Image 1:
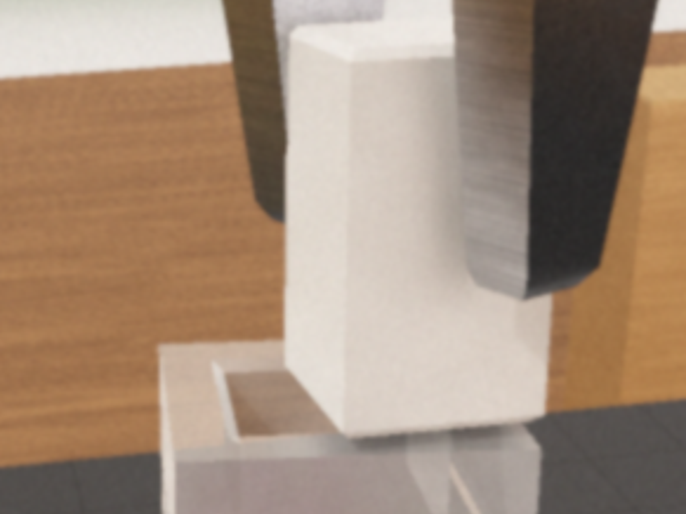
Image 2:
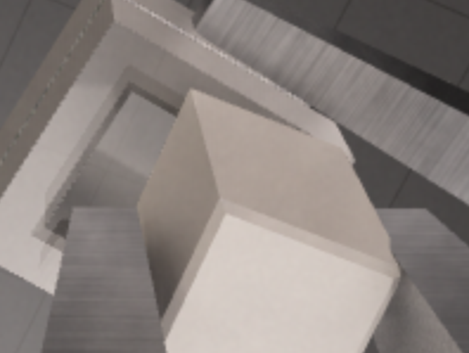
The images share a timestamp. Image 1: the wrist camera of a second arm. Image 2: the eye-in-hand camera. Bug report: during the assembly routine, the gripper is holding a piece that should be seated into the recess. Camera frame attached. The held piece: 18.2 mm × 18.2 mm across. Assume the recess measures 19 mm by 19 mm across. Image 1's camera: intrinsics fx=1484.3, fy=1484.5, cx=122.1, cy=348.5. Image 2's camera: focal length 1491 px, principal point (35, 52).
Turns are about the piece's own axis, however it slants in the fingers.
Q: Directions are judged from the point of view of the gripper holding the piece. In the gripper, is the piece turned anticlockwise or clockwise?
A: Clockwise
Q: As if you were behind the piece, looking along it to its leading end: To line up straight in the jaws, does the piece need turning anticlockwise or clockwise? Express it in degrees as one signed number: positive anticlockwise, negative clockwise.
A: 22
